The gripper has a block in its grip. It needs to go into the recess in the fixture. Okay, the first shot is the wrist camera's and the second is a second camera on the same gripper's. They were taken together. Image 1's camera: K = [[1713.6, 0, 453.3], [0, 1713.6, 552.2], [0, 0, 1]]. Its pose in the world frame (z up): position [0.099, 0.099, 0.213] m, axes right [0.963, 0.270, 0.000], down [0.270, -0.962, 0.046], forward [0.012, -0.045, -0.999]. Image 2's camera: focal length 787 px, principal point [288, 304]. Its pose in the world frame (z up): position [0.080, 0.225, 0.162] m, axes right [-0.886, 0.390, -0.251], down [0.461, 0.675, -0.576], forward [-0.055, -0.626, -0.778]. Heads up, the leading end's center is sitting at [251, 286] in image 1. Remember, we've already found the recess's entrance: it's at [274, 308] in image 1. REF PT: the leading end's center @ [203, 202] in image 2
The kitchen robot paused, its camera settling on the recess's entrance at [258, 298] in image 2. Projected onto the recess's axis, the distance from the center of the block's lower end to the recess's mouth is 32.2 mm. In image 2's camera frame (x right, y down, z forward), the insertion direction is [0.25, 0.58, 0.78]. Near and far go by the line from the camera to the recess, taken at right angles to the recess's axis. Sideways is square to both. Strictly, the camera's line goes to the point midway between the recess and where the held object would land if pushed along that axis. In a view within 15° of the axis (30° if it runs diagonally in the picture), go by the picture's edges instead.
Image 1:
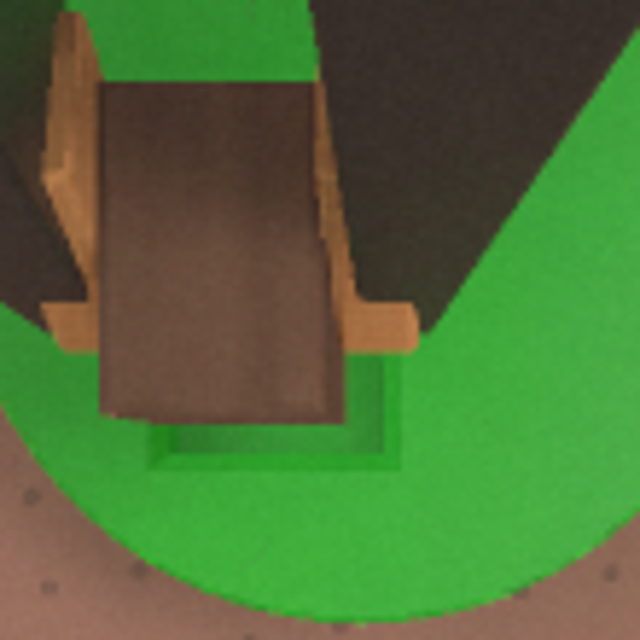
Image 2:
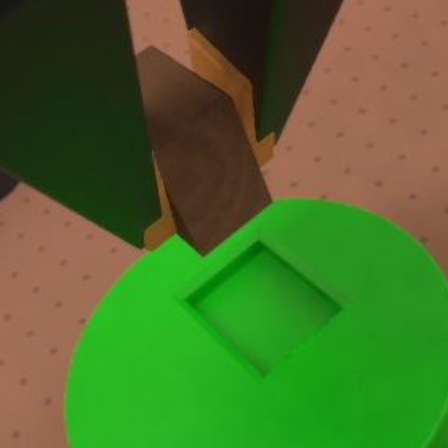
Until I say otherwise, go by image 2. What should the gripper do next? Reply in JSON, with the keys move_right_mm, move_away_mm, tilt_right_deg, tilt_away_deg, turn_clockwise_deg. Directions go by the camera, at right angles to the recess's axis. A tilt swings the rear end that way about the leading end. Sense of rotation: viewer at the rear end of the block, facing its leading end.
{"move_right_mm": 1.6, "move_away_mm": -0.7, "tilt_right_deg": 0, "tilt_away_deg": 0, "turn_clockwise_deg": 0}
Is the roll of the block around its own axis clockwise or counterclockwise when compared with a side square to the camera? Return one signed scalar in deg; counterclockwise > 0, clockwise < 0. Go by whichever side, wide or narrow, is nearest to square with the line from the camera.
17.1
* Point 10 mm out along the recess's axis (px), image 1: [264, 298]
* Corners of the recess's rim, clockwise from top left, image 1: [165, 162], [381, 162], [381, 452], [167, 452]
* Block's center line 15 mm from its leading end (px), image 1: [229, 266]
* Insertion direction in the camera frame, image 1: [0.00, -0.05, 1.00]
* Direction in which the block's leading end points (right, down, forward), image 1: [0.00, -0.05, 1.00]
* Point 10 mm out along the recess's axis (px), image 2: [245, 271]
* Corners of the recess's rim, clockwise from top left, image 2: [181, 294], [256, 233], [341, 302], [260, 371]
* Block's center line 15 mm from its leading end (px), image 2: [175, 145]
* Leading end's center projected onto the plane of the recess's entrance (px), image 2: [250, 299]
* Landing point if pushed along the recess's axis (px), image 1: [286, 318]
